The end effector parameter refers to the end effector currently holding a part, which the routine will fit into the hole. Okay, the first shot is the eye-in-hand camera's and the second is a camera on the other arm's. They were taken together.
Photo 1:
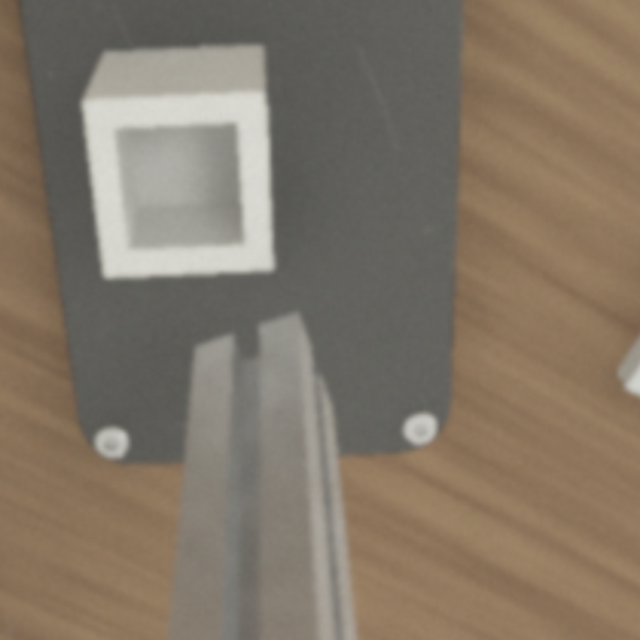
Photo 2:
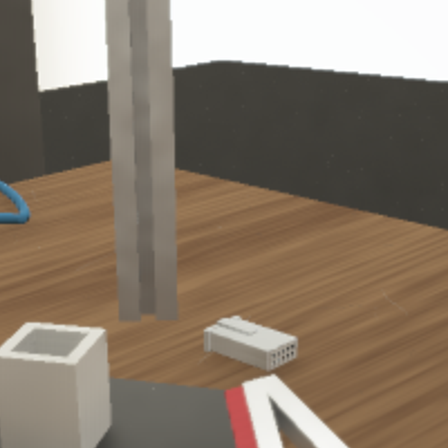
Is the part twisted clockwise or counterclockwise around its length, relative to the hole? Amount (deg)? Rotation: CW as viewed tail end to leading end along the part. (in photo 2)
counterclockwise, 17°
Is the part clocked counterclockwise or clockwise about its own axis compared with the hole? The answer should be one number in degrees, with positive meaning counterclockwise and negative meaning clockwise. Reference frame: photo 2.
17
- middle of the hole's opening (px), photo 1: (181, 188)
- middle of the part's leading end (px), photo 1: (264, 377)
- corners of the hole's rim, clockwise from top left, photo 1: (113, 127), (238, 122), (245, 245), (127, 250)
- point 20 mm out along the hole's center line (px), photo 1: (173, 235)
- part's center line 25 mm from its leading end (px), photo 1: (265, 458)
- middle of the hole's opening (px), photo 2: (50, 342)
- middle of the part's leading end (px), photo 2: (148, 310)
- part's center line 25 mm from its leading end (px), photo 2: (145, 217)
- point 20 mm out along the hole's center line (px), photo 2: (44, 270)
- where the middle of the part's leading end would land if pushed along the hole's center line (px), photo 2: (149, 335)
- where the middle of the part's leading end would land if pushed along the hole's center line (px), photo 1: (264, 357)
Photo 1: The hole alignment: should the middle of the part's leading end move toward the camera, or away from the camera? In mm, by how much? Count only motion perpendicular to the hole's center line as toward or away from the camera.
toward, 23.2 mm
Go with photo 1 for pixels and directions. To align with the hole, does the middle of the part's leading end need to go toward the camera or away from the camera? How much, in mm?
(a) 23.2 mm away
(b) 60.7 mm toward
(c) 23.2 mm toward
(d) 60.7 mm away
c
